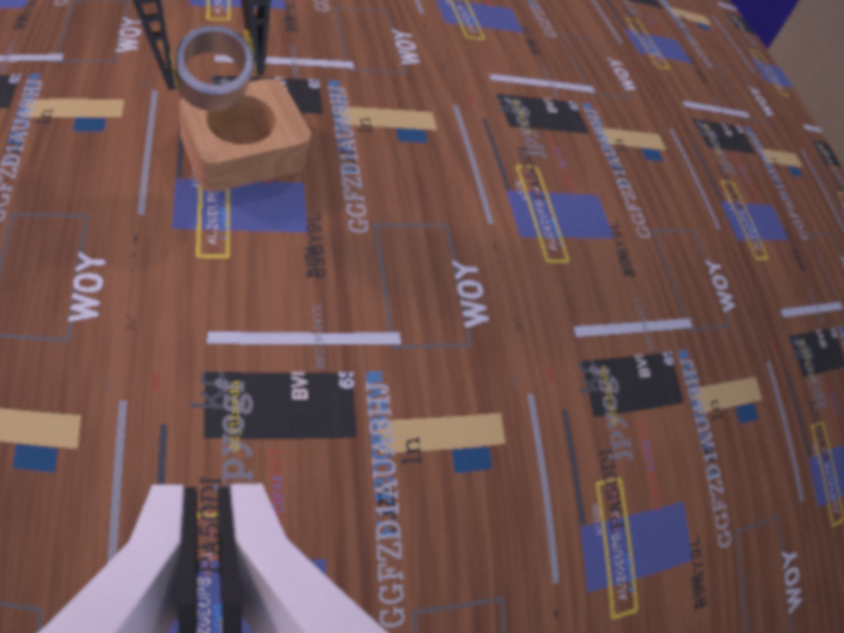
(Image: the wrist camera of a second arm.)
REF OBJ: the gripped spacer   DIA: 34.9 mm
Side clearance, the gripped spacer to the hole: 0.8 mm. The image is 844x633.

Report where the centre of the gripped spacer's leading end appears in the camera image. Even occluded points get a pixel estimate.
[211, 77]

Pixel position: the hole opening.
[240, 118]

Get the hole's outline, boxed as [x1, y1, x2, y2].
[206, 94, 275, 144]

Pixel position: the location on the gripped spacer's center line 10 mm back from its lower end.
[213, 67]

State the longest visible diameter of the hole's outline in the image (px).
70

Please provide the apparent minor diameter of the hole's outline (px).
50

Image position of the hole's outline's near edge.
[240, 144]

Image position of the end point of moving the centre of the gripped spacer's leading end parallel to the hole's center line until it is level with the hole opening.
[210, 127]

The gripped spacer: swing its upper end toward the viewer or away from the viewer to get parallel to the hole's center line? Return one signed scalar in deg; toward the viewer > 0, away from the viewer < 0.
-20

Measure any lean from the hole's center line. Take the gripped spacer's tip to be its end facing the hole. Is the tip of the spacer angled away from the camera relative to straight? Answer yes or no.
yes

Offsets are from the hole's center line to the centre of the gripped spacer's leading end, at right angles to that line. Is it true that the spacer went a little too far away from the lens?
No

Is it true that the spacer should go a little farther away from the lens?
Yes

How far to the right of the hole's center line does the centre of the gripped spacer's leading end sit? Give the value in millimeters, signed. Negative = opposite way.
-15.4

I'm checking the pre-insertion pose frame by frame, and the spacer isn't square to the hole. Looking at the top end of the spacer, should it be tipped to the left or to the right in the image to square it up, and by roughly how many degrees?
To the left, about 4°

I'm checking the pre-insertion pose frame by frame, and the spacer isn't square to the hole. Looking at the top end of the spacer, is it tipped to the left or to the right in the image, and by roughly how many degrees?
To the right, about 4°

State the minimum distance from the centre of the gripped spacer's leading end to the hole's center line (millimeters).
17.2

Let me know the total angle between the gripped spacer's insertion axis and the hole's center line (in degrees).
21
